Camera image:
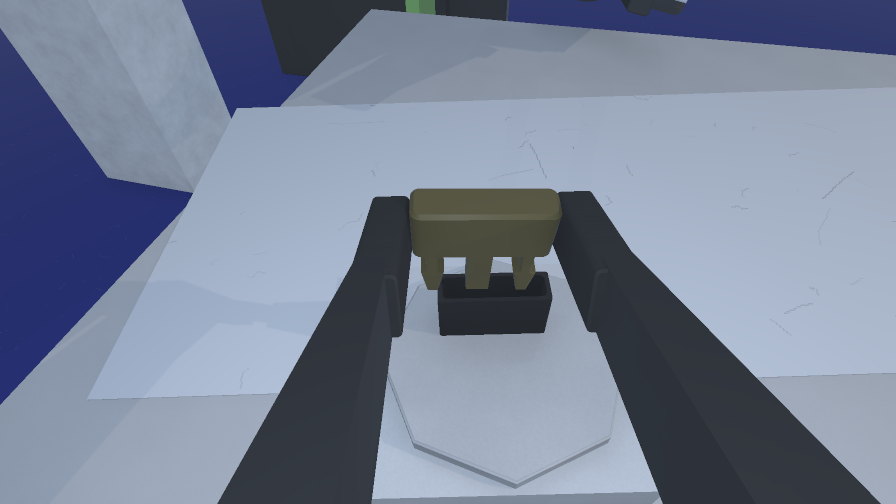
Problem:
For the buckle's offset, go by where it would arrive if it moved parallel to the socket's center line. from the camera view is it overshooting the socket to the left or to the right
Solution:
to the left
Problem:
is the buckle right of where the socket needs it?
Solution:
no
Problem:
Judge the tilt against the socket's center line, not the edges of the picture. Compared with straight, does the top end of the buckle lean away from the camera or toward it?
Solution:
toward
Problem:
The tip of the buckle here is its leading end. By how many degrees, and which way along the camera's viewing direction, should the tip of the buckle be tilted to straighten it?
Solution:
5.7° toward the camera
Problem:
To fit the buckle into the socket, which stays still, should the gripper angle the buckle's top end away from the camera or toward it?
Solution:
Angle the top end 5.7 degrees away from the camera.
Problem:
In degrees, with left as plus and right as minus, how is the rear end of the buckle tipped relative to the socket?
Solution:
-2.9°
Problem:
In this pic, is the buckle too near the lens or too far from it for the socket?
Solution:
Too near
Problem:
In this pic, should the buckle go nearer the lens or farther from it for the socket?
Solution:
Farther
